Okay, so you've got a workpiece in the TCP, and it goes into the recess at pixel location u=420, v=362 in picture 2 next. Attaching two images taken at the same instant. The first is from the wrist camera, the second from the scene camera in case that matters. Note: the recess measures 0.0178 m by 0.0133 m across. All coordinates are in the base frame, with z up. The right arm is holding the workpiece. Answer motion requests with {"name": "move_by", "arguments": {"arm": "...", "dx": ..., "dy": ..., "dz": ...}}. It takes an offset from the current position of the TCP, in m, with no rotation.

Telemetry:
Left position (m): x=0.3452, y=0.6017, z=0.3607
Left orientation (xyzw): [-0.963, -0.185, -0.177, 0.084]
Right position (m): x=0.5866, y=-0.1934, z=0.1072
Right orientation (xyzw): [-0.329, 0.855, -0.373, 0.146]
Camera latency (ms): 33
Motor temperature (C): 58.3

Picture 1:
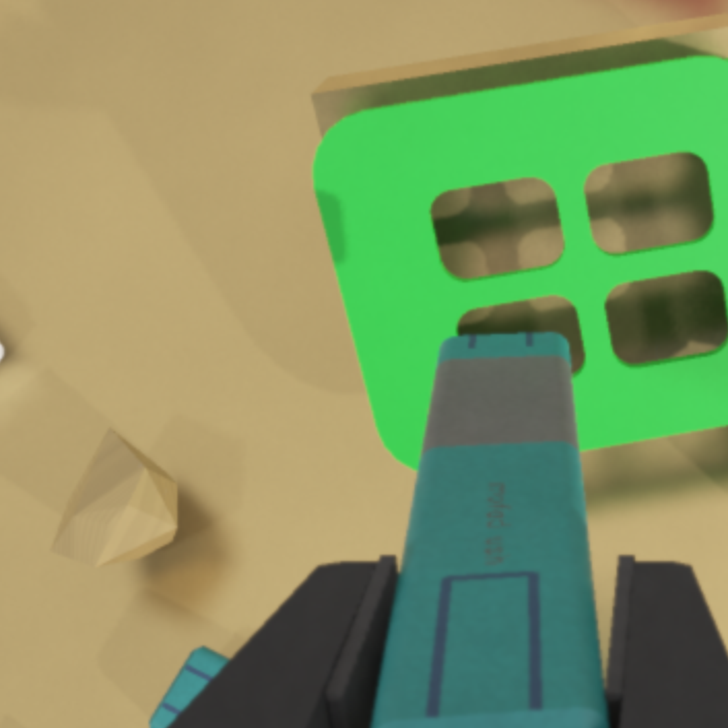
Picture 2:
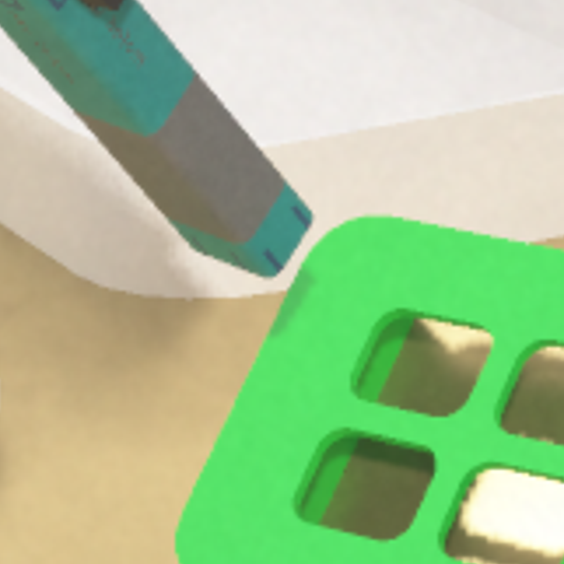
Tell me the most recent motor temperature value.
58.3 C
